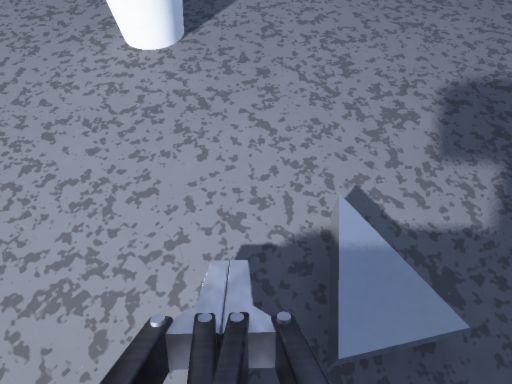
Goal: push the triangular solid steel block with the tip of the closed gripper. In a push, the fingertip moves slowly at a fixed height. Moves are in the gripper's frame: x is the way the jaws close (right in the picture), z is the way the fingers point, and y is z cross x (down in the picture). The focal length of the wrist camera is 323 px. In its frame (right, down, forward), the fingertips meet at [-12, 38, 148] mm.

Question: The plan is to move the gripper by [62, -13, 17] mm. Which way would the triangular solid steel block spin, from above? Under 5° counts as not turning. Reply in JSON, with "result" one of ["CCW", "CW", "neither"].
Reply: {"result": "CW"}

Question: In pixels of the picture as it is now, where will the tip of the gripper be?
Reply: [354, 230]

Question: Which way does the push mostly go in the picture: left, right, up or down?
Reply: right

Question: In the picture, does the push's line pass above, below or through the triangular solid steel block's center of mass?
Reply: Above it
